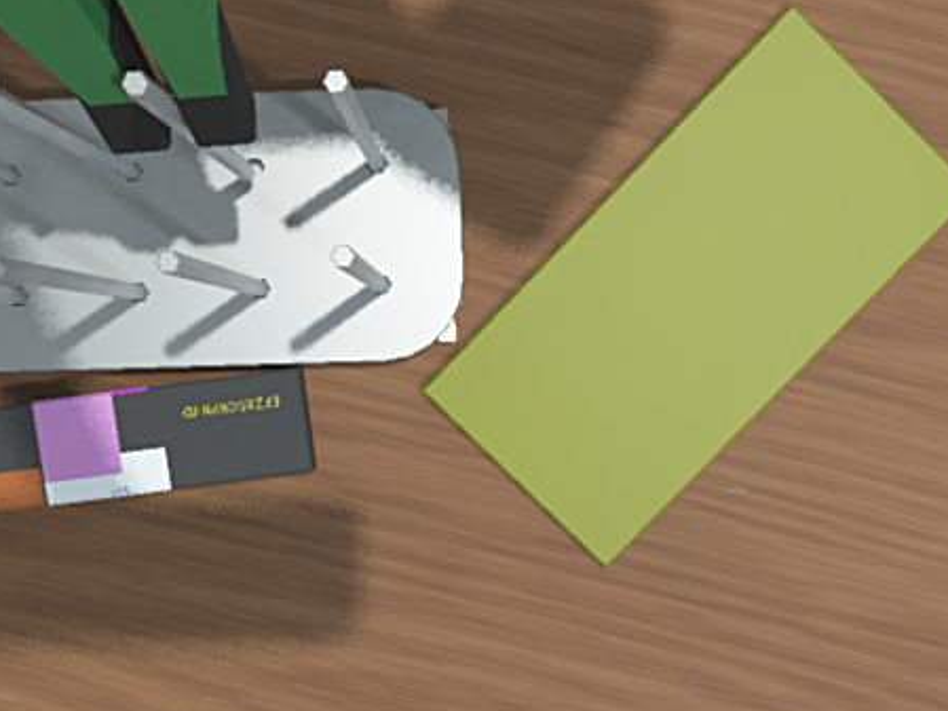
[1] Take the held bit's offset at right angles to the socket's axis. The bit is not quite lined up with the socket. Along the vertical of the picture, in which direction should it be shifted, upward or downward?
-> Upward
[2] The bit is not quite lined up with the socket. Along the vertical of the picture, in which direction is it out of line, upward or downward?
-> Downward
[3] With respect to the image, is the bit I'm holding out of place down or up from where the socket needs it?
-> down
